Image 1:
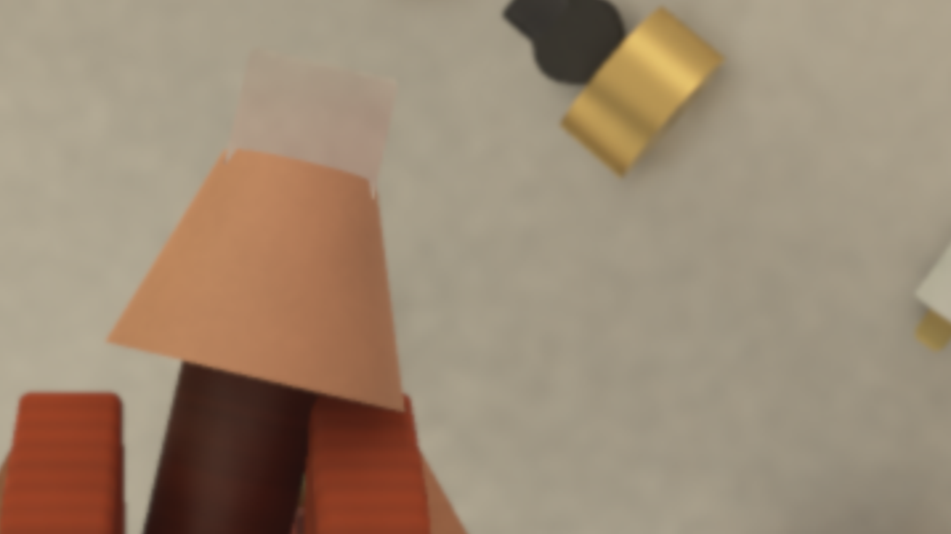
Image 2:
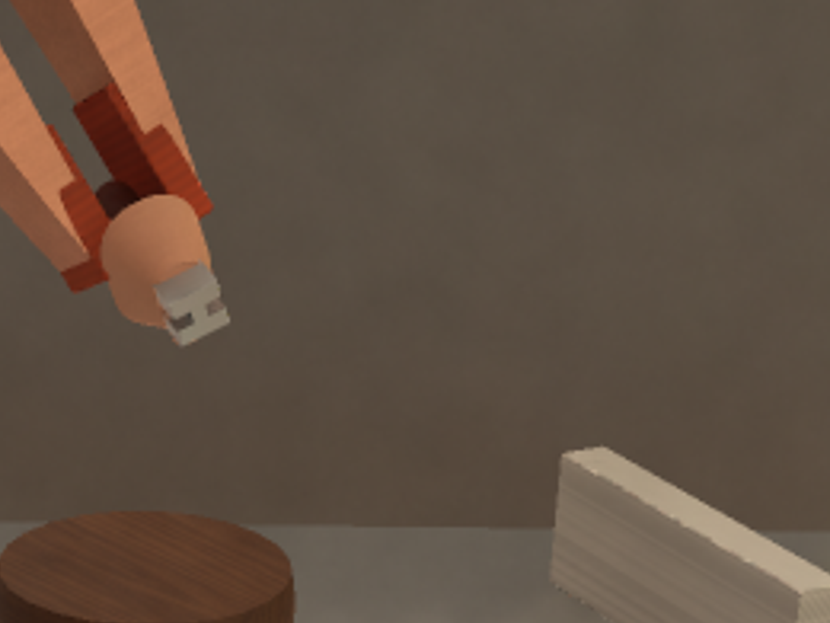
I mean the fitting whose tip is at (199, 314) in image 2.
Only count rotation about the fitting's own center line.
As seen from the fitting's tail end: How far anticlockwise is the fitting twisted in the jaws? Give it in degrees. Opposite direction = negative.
-1.0
